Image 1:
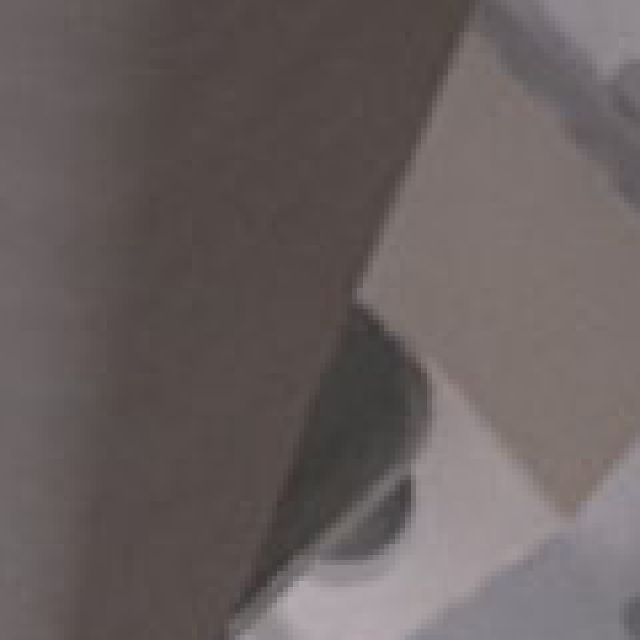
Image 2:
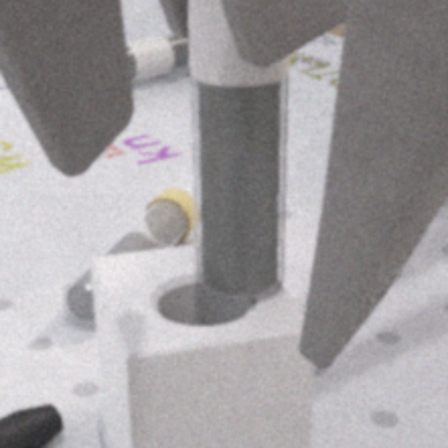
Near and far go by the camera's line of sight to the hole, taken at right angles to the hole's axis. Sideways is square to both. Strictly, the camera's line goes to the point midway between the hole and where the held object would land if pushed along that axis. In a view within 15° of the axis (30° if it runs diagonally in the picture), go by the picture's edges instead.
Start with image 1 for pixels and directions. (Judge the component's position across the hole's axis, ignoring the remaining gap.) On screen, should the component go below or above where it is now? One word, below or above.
below
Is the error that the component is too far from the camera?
No
